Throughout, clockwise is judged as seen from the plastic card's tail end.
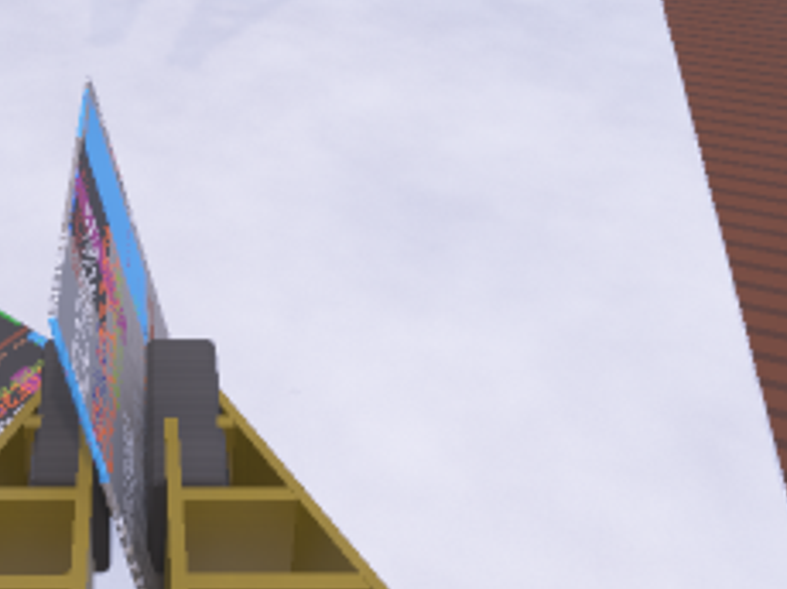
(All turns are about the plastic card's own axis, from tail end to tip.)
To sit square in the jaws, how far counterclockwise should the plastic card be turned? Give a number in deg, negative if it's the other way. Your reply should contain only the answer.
-16.2
